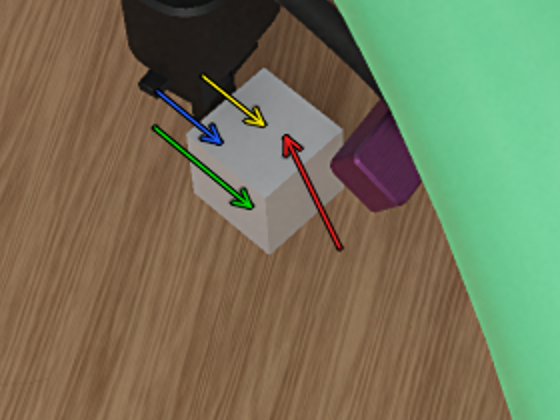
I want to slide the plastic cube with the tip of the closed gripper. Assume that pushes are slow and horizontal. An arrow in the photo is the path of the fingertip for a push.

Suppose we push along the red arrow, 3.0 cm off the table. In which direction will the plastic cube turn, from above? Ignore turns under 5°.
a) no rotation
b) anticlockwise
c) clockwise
b

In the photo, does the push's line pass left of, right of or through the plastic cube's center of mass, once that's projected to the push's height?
Right of it
